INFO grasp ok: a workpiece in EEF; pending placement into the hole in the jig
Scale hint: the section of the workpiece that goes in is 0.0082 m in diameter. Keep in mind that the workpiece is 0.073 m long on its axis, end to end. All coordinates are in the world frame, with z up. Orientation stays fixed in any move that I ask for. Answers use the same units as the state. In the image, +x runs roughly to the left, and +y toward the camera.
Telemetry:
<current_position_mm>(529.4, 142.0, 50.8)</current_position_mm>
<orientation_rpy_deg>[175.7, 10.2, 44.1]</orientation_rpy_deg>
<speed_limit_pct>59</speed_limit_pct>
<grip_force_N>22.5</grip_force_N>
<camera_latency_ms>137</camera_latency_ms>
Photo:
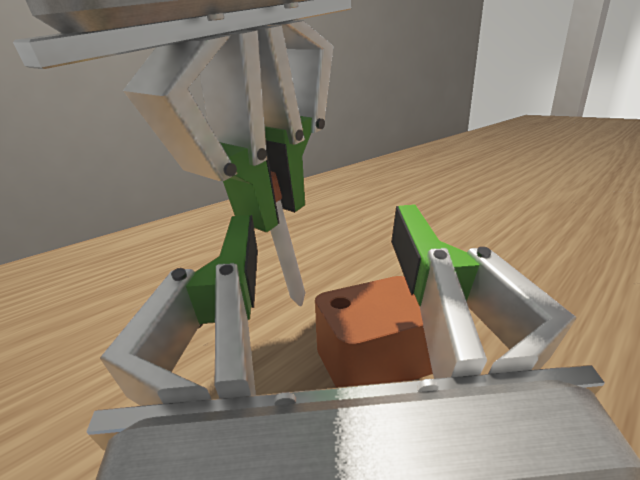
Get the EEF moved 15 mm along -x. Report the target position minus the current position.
(-15.0, 0.0, 0.0)
